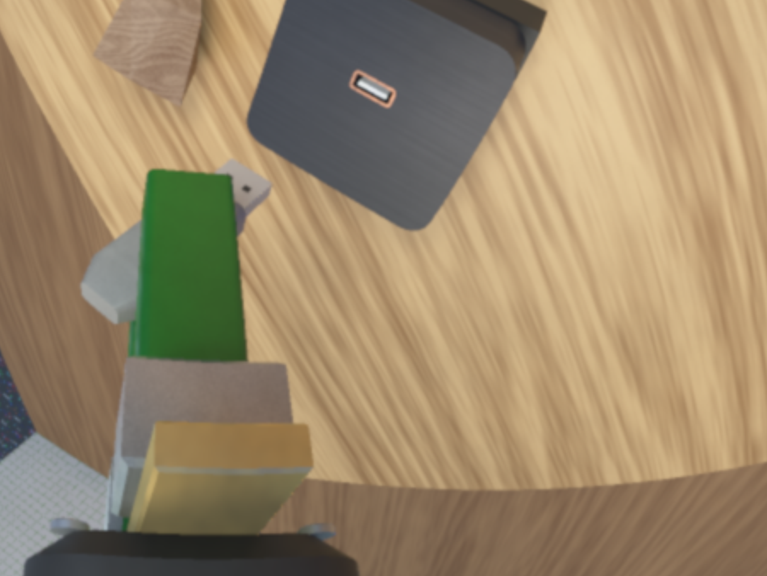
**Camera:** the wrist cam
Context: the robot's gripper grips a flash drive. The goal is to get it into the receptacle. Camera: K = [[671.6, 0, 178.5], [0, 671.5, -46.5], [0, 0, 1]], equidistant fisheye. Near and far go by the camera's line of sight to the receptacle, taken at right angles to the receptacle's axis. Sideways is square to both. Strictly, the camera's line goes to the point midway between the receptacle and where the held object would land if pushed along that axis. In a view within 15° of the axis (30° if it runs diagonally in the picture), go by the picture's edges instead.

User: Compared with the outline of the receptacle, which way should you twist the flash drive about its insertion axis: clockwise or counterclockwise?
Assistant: Twist it clockwise.
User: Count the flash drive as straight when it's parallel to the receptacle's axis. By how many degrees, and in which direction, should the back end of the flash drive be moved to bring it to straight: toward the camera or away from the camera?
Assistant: 5.6°, toward the camera
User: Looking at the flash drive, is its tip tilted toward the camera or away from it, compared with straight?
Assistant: toward
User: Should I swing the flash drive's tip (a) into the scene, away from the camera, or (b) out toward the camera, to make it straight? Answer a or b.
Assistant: a
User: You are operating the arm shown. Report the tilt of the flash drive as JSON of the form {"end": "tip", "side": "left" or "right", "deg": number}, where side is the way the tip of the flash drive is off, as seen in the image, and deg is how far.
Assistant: {"end": "tip", "side": "right", "deg": 2.2}
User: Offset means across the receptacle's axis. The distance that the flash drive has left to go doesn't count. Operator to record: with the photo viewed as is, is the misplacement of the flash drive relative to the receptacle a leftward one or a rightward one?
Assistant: Leftward
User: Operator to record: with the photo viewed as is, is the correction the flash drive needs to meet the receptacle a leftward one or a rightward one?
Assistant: Rightward
